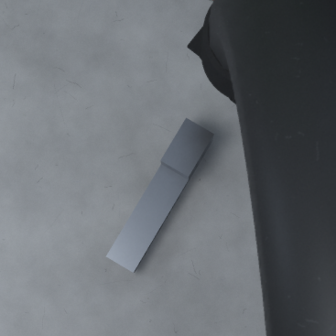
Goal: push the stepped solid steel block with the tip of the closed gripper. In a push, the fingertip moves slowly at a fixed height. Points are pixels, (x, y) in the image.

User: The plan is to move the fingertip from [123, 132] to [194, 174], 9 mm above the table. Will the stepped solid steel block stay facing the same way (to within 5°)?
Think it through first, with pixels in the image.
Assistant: In the image, it goes mostly right.
The center of mass is at [168, 183].
The push's line passes above the center of mass.
Pushing right, above the center of mass, turns it clockwise.
Answer: No
